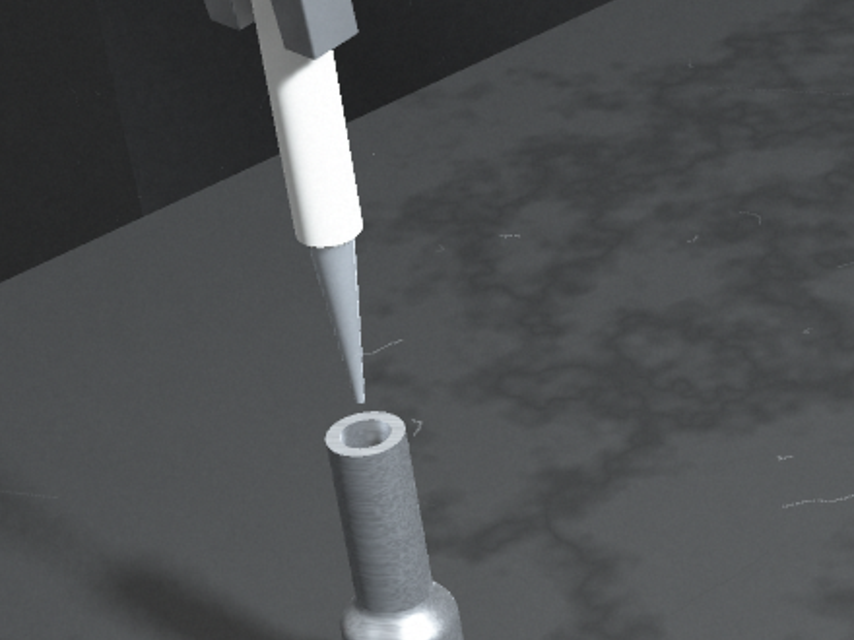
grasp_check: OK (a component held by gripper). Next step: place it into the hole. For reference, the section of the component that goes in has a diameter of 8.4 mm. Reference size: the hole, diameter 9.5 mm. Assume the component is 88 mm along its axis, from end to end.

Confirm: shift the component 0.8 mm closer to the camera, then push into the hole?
Not yet. That move goes the wrong way. Move the component 0.8 mm farther from the camera. Then push it straight in.
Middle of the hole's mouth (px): (365, 433)
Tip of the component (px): (360, 401)
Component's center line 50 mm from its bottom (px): (315, 154)
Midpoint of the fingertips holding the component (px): (283, 25)
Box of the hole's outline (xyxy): [339, 419, 391, 448]
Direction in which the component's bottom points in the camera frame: [0.11, 0.83, 0.54]
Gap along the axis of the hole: 7.5 mm
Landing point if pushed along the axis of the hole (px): (366, 436)
